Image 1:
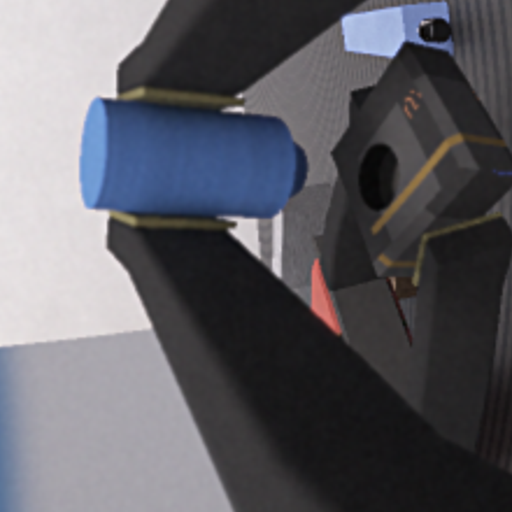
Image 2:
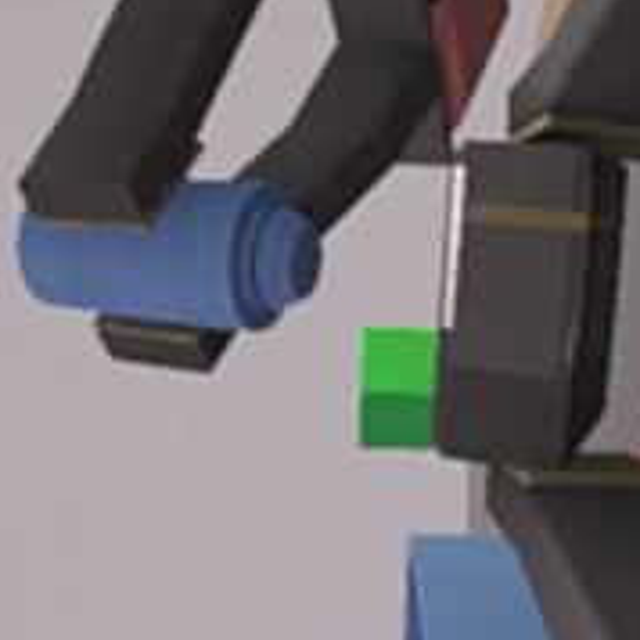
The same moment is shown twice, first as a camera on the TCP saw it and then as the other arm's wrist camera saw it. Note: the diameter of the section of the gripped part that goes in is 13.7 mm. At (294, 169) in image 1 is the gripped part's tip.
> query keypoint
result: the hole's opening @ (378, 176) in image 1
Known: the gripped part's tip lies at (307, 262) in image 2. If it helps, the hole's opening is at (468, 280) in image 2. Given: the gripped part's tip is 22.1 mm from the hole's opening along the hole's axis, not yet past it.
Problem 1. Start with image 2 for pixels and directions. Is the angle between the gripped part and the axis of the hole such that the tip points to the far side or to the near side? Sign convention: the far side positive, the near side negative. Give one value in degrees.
-1

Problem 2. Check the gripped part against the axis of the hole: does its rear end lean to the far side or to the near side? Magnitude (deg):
1 degree to the far side

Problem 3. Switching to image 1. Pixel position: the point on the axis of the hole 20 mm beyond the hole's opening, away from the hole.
(302, 170)

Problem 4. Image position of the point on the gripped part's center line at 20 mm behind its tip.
(204, 162)

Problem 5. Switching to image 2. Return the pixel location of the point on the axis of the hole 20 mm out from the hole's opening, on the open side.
(320, 266)

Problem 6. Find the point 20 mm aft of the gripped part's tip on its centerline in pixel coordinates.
(179, 250)

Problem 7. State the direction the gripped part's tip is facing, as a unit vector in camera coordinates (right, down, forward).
[0.94, 0.12, -0.33]

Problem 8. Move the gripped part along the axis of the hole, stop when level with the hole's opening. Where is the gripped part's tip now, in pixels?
(469, 278)

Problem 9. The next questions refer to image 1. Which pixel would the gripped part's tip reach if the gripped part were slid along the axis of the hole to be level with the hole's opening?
(379, 177)
